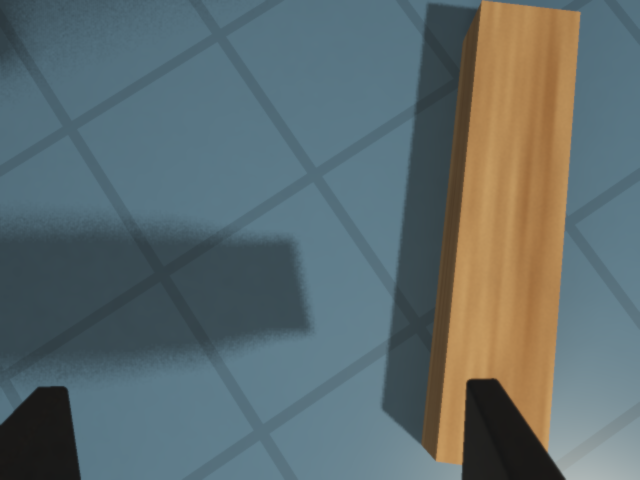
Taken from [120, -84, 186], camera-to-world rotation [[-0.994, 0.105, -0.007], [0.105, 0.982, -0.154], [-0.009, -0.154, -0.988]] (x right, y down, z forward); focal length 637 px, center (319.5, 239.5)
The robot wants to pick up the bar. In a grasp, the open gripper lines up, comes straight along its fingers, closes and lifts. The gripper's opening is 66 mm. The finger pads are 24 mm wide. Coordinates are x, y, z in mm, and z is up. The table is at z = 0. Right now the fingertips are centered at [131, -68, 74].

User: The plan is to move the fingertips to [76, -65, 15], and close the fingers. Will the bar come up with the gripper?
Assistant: Yes

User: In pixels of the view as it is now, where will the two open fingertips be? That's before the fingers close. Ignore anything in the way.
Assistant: [374, 399] and [627, 394]

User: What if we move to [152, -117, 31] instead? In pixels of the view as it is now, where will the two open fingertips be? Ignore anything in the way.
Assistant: [50, 223] and [315, 218]
